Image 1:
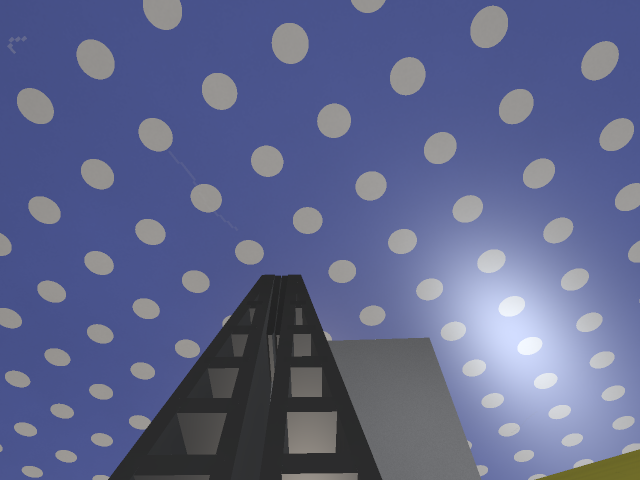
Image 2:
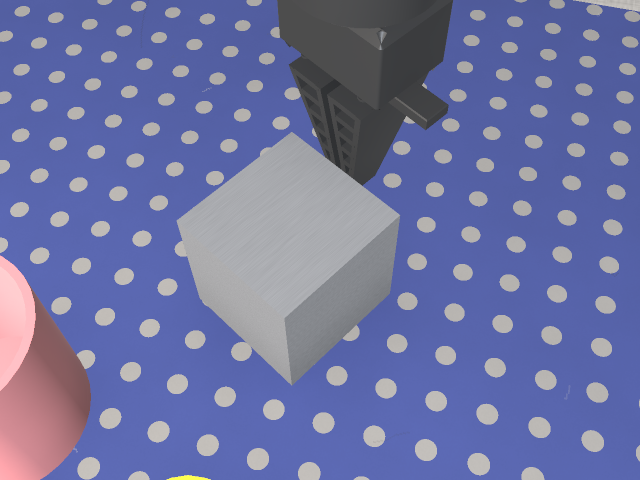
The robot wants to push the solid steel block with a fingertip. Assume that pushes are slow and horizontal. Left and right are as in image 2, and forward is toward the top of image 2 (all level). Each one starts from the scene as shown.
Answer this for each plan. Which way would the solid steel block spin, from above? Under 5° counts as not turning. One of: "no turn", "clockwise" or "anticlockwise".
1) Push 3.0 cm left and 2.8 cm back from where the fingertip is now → anticlockwise
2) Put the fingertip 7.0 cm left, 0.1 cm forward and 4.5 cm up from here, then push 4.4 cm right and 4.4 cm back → clockwise
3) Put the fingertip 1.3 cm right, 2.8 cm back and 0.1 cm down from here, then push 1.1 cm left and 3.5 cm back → clockwise
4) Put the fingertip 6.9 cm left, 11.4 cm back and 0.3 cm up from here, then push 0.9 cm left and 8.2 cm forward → clockwise
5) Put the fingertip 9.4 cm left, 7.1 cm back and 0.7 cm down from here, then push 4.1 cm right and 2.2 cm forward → clockwise
